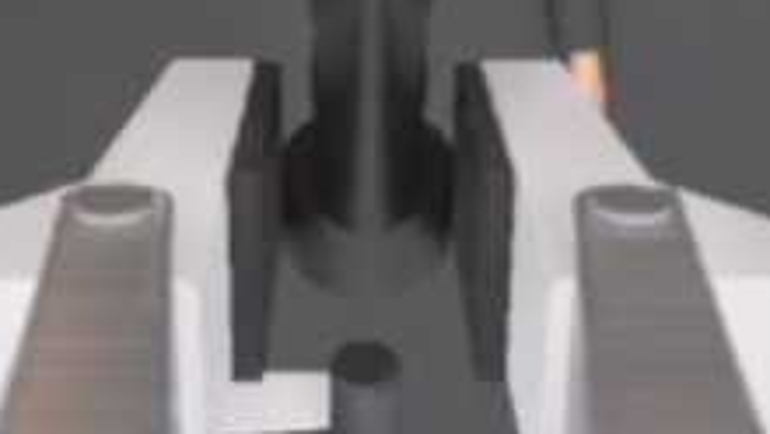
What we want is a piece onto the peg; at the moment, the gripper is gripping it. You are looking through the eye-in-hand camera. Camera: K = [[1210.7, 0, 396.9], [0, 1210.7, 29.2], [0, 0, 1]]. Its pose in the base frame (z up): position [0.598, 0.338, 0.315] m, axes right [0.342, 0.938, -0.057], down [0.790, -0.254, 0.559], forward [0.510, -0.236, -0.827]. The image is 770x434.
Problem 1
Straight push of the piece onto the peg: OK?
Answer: Yes. It's lined up and straight, so push it straight on.
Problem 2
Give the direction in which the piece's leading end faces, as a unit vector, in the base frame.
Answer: [0.93, -0.37, -0.04]
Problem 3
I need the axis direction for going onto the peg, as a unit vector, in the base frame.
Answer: [0.93, -0.37, -0.04]
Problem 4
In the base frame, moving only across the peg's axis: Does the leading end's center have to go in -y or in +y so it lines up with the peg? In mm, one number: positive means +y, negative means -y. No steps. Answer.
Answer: 0
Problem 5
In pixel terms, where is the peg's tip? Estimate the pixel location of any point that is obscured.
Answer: (365, 363)
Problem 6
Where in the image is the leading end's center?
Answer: (366, 236)
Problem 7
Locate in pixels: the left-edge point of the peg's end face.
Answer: (337, 363)
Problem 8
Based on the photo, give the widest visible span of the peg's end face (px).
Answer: 56 px
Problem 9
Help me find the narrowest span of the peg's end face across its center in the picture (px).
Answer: 45 px
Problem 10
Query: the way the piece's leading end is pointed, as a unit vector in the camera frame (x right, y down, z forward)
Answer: [-0.02, 0.80, 0.59]
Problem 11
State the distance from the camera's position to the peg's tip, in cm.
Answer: 12.7 cm
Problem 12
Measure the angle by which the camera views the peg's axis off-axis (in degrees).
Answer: 38°
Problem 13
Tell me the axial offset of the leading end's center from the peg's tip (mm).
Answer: 18 mm
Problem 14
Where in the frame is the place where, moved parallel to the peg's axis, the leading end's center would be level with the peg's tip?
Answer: (365, 363)
